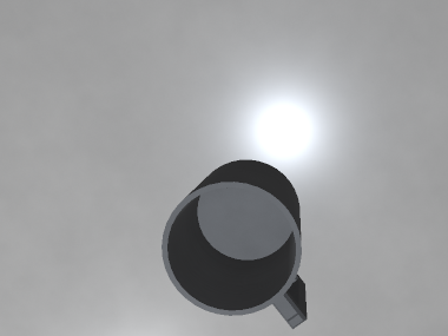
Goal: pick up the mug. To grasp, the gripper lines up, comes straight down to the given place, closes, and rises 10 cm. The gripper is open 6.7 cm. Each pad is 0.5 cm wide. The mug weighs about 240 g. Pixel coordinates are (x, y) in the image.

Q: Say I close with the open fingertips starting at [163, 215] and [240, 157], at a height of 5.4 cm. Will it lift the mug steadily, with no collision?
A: No.
